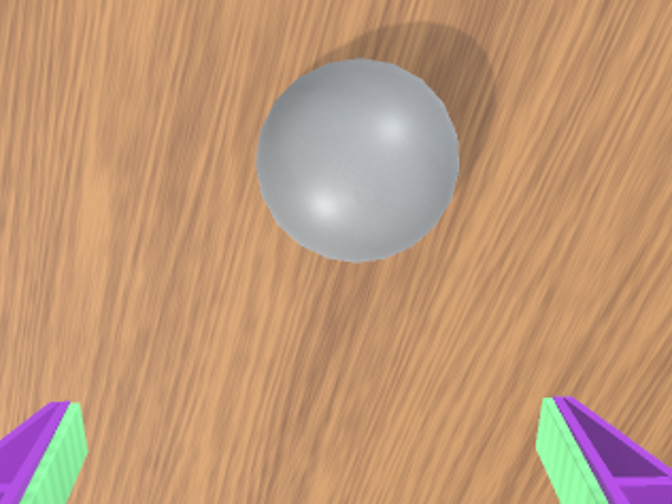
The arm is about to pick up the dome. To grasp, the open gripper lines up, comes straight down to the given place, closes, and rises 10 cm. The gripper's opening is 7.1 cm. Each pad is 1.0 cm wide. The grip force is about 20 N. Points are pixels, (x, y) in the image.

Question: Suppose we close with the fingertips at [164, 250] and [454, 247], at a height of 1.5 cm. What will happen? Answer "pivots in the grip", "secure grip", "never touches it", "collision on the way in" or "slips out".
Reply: slips out
